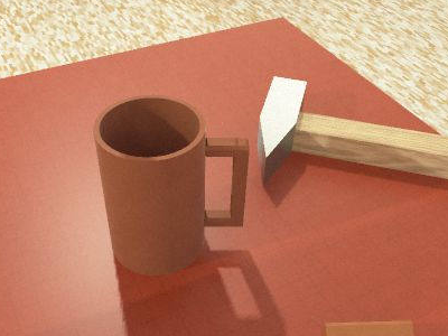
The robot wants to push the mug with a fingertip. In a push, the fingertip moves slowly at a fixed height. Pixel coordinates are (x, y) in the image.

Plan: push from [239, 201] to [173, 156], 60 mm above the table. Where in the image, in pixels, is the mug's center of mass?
[164, 193]

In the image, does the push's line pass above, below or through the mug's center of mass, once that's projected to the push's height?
Above it

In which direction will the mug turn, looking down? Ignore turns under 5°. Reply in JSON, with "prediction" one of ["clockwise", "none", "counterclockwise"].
{"prediction": "counterclockwise"}
